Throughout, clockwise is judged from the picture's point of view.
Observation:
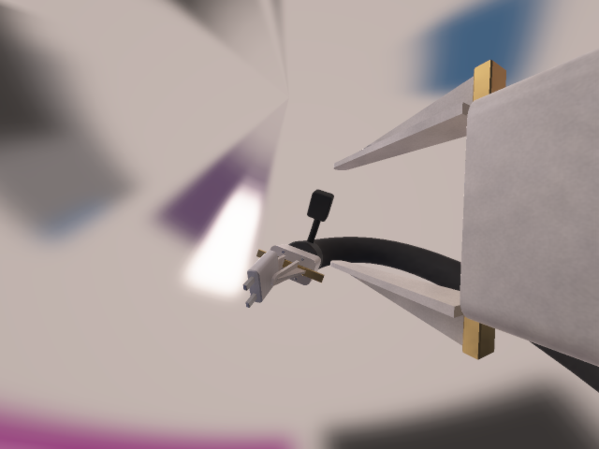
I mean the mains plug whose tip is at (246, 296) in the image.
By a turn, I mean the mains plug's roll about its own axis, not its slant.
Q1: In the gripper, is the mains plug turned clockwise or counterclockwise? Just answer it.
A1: counterclockwise
